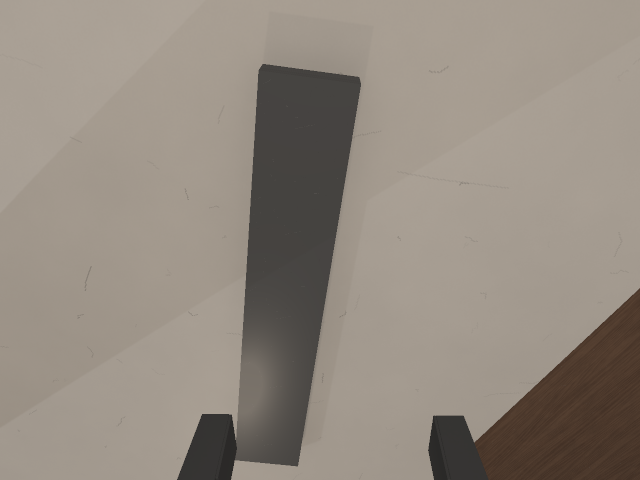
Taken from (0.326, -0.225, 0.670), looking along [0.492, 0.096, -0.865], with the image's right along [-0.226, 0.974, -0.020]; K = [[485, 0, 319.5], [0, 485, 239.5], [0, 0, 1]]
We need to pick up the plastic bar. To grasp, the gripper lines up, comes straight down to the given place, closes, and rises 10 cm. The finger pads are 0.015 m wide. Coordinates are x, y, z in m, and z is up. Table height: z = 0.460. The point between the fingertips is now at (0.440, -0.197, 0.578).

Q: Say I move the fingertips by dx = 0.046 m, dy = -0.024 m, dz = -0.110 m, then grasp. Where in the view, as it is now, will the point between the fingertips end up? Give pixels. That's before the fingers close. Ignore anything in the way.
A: (265, 303)

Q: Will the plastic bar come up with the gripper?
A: No.
